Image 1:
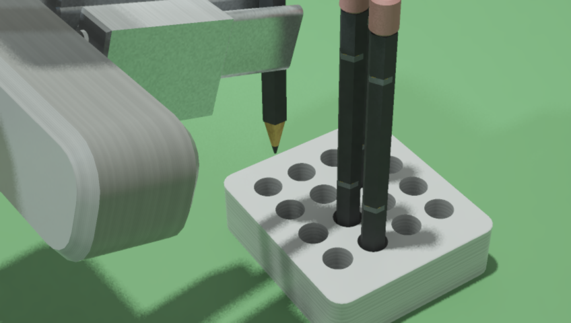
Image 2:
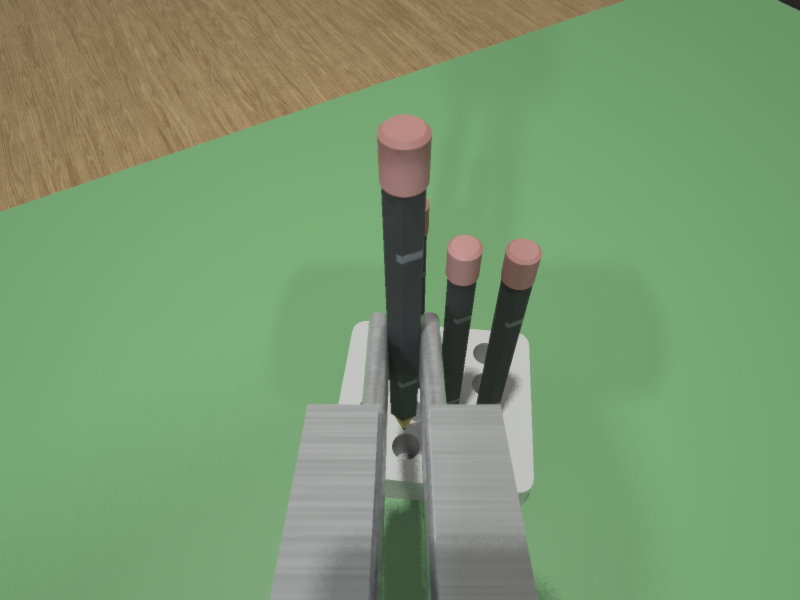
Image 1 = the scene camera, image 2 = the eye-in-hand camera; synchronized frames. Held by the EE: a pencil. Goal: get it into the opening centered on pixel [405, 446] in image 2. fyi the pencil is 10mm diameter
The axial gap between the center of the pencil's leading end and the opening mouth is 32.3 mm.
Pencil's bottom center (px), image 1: [275, 152]
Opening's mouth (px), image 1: [290, 209]
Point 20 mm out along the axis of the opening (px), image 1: [289, 171]
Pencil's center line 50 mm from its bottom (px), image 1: [273, 41]
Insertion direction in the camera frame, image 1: [0.02, 0.76, 0.65]
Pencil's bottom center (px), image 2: [404, 428]
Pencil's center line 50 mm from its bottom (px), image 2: [404, 358]
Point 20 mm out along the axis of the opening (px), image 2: [405, 426]
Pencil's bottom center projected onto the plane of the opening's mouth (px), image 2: [405, 461]
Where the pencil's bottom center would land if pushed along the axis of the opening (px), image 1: [277, 216]
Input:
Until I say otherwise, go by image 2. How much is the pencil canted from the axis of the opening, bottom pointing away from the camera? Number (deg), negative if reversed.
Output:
0
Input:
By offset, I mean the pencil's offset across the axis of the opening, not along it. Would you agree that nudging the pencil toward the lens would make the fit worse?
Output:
Yes
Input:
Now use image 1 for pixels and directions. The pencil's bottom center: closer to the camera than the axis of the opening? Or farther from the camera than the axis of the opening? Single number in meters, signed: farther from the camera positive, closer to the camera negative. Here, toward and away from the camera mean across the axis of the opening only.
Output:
-0.0036
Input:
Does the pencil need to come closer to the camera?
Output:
No.
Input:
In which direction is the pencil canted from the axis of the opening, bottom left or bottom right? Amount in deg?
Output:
0°
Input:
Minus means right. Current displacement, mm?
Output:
5.2 mm
